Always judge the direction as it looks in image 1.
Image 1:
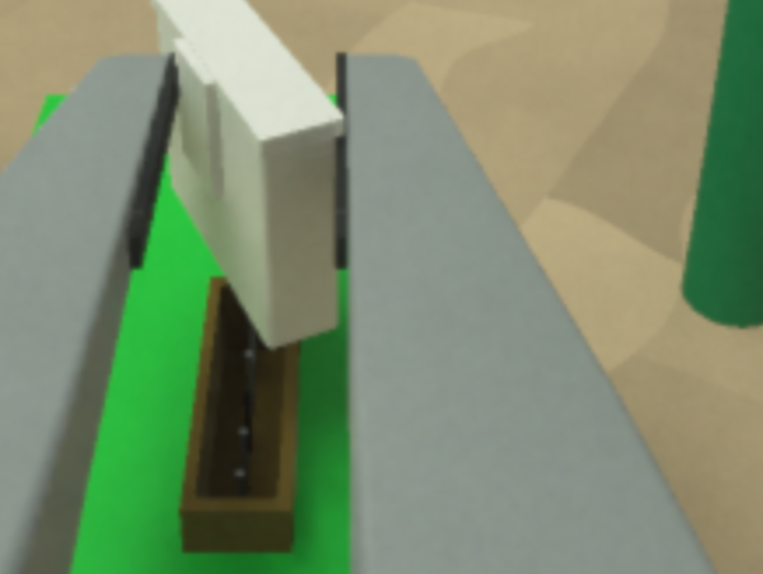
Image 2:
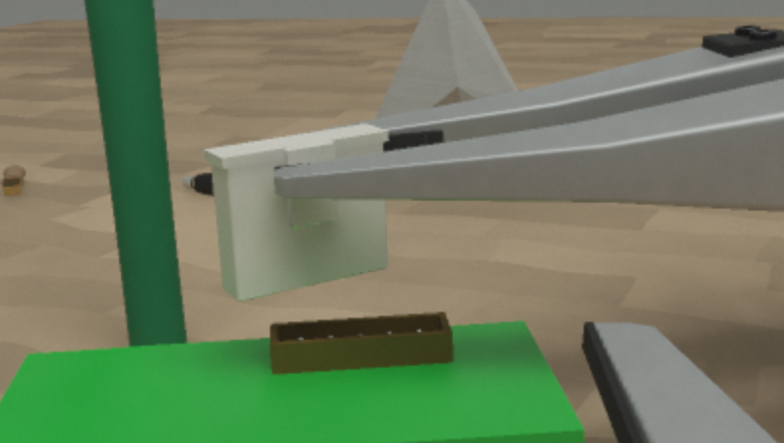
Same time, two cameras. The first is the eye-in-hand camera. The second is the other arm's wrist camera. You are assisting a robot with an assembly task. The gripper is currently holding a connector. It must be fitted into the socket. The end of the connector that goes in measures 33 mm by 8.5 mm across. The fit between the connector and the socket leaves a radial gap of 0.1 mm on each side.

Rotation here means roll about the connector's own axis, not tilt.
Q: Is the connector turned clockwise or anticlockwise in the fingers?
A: Anticlockwise

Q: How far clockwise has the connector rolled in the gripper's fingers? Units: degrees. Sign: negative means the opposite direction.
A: -25
